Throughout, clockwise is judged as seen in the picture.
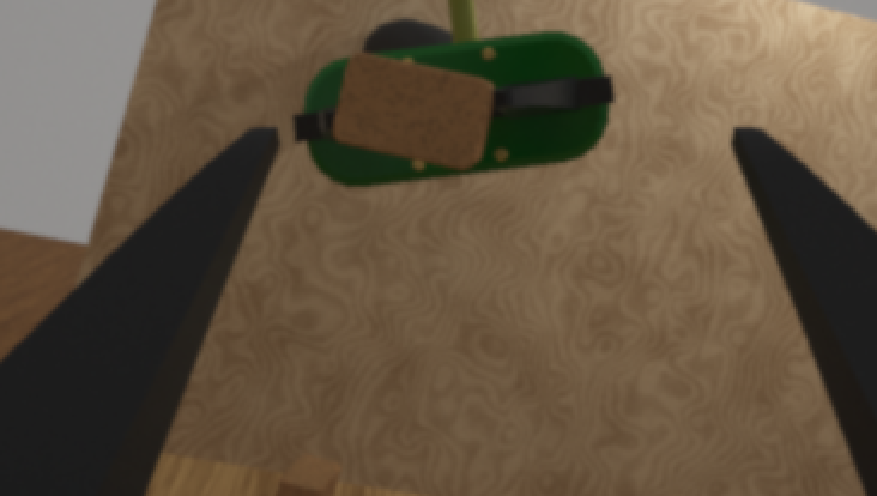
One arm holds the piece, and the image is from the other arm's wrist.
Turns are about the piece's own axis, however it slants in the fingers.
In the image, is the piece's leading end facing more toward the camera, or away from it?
Toward
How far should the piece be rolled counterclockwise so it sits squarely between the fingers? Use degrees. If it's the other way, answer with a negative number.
19.4
